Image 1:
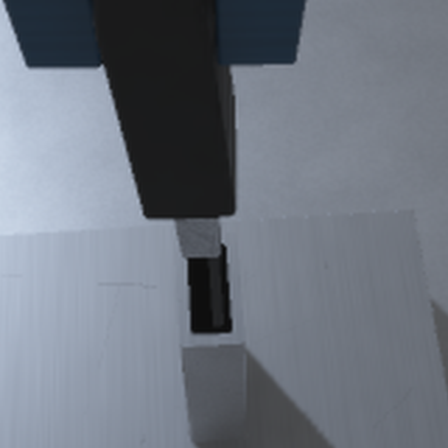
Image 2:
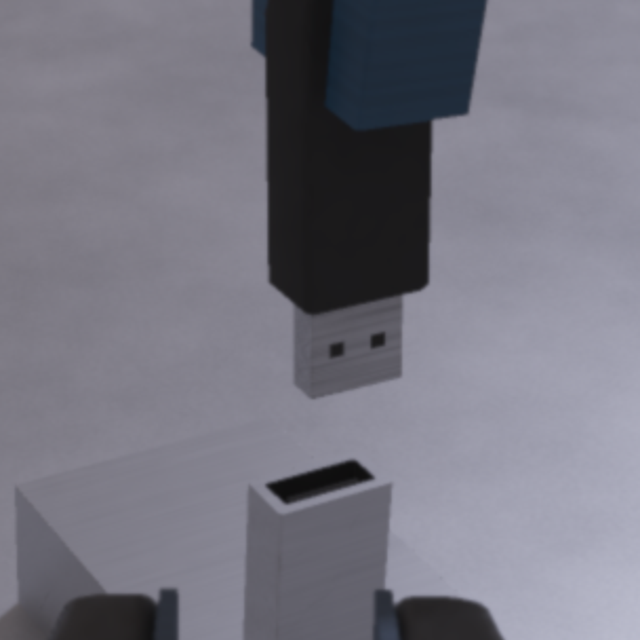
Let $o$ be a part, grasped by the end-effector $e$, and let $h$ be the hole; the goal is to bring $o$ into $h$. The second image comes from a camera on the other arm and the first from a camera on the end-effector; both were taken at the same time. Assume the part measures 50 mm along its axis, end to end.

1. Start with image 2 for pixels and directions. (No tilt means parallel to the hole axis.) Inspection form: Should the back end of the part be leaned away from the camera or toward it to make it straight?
The back end should be leaned 3° toward the camera.

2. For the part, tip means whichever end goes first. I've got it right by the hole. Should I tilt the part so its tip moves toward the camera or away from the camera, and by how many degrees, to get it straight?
Tip away from the camera, 3°

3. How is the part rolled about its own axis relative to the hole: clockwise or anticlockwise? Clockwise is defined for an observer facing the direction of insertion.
clockwise

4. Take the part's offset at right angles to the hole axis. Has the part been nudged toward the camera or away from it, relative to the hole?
Away from it

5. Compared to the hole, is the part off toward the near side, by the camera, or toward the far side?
Toward the far side, 2.0 mm.

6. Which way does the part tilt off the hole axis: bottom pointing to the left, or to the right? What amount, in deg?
3 deg right

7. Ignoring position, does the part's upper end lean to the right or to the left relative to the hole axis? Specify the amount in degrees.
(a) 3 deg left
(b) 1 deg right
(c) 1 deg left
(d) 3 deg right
a

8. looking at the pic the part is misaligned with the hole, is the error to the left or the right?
to the right

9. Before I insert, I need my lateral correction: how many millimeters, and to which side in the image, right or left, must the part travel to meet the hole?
2.5 mm, left

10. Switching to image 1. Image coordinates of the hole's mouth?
(208, 288)

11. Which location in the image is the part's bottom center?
(201, 213)

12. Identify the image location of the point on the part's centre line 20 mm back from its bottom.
(183, 118)

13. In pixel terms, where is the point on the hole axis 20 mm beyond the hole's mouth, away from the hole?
(203, 203)

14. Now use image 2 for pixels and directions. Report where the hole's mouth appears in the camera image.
(320, 481)

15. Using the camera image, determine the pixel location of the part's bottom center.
(347, 381)

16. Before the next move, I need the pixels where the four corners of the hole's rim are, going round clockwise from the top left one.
(263, 484), (354, 458), (377, 478), (285, 505)

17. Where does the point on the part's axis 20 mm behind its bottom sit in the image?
(348, 221)

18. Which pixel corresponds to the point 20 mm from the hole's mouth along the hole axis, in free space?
(328, 332)

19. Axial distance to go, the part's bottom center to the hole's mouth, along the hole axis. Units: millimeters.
12.6 mm

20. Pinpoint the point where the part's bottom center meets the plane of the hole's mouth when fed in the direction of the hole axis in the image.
(342, 473)

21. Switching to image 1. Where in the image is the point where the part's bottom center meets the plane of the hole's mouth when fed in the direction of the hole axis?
(205, 265)

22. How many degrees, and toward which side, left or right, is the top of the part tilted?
4 degrees, left

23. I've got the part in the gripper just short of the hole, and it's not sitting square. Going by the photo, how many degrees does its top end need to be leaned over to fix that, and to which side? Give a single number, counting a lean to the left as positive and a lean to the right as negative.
-4°

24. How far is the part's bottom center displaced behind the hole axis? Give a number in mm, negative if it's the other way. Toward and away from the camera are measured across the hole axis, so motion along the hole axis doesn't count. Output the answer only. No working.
+3.2

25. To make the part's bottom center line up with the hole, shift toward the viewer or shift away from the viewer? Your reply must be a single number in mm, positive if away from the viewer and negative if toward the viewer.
-3.2
